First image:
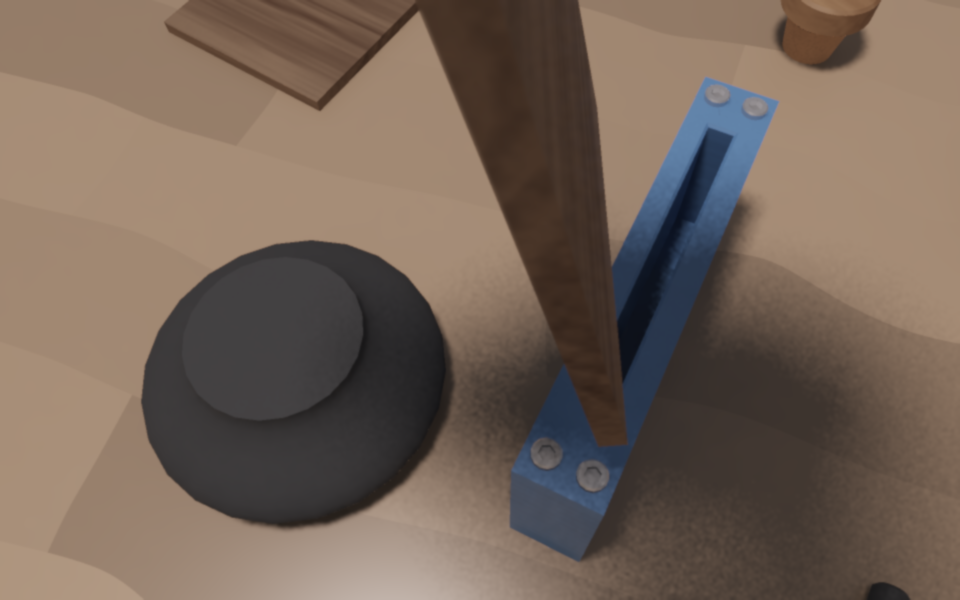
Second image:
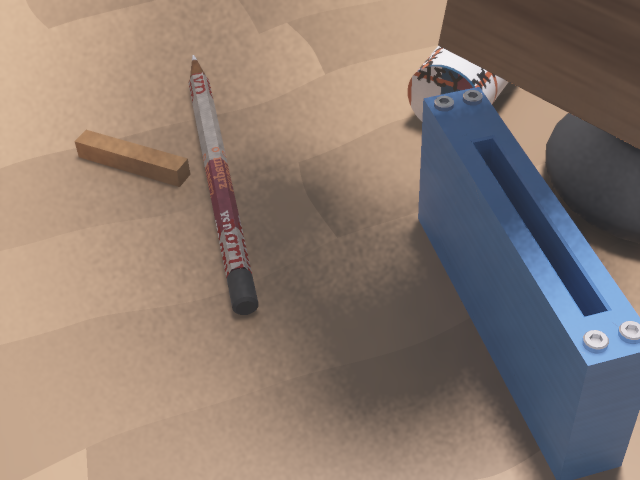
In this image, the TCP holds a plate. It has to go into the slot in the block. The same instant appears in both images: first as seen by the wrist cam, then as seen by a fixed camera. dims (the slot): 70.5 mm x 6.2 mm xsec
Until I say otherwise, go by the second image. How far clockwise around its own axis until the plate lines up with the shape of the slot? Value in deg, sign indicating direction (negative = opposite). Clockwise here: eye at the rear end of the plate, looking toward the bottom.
26.7

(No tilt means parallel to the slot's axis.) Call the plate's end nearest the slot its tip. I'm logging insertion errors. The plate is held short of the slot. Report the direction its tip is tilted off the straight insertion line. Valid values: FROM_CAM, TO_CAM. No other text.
TO_CAM

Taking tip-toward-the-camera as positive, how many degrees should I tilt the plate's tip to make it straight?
-11.2 degrees

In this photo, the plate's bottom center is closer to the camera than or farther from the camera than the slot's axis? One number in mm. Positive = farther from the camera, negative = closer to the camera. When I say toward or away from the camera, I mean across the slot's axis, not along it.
25.0

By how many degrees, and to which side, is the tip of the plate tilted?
6.7° to the left

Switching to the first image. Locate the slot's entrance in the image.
(669, 244)

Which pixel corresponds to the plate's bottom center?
(597, 258)

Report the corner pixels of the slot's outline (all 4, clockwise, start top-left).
(709, 125), (734, 134), (620, 388), (591, 374)

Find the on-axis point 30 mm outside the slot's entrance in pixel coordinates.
(701, 154)

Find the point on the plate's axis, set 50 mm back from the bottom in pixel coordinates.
(549, 52)

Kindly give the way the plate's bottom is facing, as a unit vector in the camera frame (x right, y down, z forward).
[0.24, 0.45, 0.86]

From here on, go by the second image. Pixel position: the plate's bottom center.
(538, 93)

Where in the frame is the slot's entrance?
(534, 217)

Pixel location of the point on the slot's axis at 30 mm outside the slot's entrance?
(548, 127)

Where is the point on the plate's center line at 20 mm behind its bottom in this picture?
(558, 23)

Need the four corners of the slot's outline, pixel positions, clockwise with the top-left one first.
(473, 140), (492, 136), (608, 308), (584, 314)

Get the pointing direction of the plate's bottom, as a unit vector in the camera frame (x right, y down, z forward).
[-0.12, 0.80, 0.58]

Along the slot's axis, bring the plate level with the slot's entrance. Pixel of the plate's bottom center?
(529, 156)

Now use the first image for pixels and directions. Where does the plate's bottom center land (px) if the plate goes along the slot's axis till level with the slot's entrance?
(586, 314)
